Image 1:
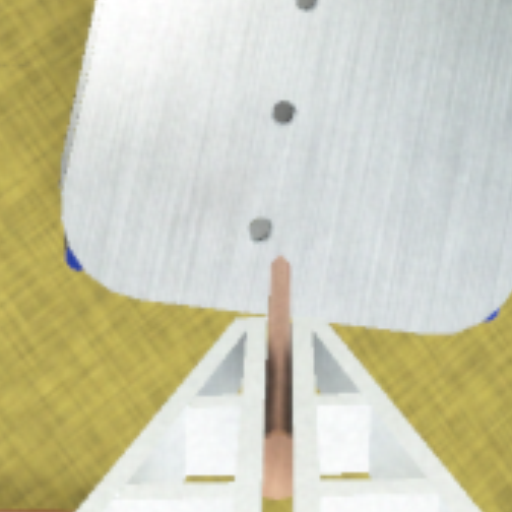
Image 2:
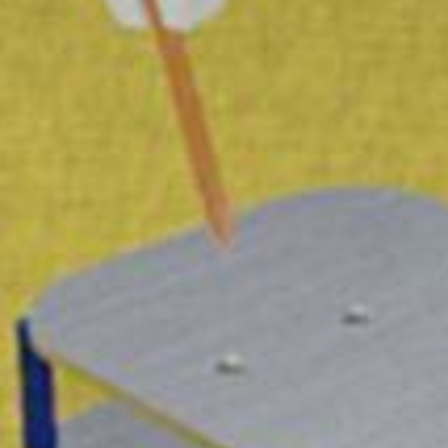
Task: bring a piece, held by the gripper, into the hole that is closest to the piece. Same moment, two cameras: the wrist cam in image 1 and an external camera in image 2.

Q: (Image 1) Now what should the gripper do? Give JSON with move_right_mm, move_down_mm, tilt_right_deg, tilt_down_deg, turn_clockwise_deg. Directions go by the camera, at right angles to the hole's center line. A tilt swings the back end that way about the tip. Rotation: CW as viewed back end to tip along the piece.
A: {"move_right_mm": -0.5, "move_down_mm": 0.1, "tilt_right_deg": 12, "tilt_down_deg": -5, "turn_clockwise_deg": 0}
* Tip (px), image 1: (280, 256)
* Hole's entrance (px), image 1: (260, 230)
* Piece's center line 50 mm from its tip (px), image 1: (278, 413)
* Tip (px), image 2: (229, 256)
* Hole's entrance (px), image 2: (230, 365)
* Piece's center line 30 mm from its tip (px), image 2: (171, 44)
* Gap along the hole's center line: 15.8 mm
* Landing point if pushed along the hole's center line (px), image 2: (233, 366)
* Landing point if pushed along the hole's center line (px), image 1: (263, 229)
